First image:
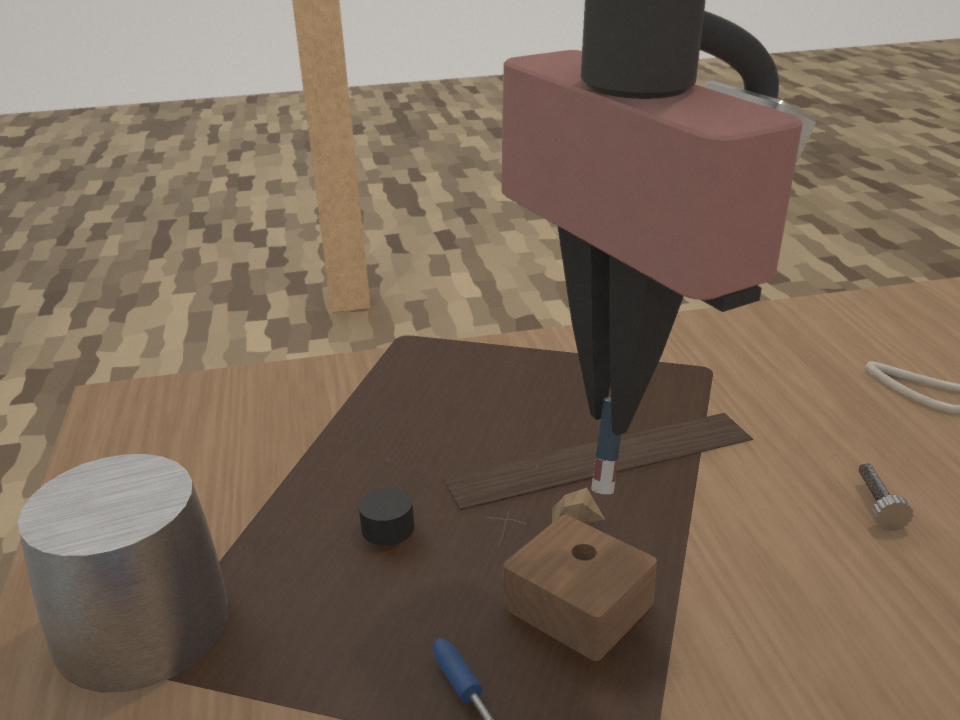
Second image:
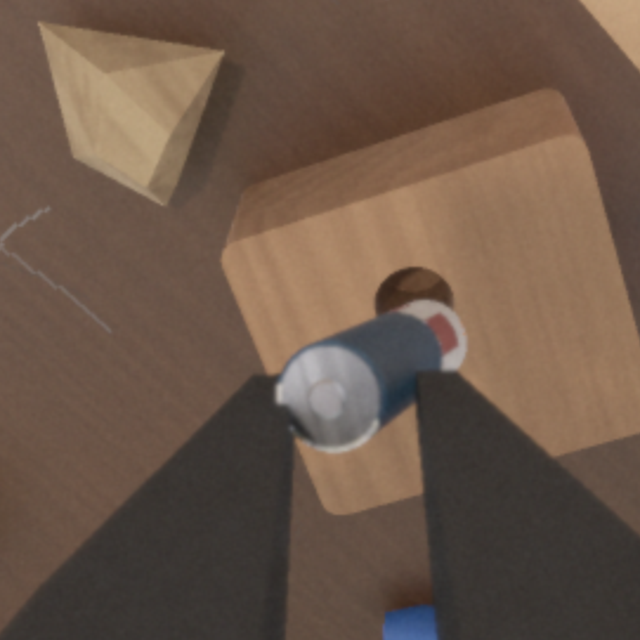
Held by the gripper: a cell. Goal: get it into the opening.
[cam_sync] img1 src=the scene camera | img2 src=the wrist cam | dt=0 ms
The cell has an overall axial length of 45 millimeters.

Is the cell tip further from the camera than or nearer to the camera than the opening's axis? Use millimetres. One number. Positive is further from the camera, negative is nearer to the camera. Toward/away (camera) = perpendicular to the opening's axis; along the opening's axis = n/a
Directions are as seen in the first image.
4.8
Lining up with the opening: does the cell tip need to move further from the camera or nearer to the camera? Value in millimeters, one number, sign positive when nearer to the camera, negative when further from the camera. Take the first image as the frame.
4.8
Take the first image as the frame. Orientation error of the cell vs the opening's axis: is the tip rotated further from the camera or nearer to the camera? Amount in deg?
nearer, 21 degrees
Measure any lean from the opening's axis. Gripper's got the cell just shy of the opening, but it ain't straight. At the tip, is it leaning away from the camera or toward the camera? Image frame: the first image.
Toward
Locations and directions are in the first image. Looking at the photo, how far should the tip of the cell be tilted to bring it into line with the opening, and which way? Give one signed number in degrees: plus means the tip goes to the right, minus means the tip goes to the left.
6°
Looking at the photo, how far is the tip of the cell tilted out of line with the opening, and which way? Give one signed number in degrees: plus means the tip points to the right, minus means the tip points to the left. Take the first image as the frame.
-6°
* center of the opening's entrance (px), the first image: [584, 552]
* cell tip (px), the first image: [602, 491]
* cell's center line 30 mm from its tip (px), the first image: [610, 429]
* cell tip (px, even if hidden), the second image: [426, 341]
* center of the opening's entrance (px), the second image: [414, 304]
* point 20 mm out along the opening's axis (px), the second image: [416, 362]
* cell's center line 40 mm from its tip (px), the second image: [341, 390]
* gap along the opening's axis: 32.9 mm
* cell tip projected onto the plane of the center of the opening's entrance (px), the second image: [421, 247]
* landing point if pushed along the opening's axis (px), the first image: [600, 546]
